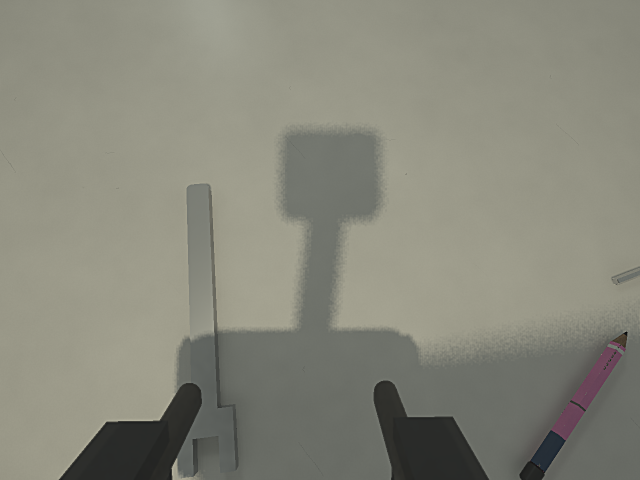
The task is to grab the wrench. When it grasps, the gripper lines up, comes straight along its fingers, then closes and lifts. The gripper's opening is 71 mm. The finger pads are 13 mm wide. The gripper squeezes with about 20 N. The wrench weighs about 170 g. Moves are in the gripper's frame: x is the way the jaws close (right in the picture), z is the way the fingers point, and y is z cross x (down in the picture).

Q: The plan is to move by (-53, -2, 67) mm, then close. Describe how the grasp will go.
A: It's held firmly, and lifts cleanly.

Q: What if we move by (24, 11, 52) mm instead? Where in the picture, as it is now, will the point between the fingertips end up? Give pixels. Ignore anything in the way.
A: (337, 357)

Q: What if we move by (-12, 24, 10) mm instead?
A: (263, 429)

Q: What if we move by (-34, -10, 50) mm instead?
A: (231, 324)

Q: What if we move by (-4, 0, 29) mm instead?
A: (283, 360)
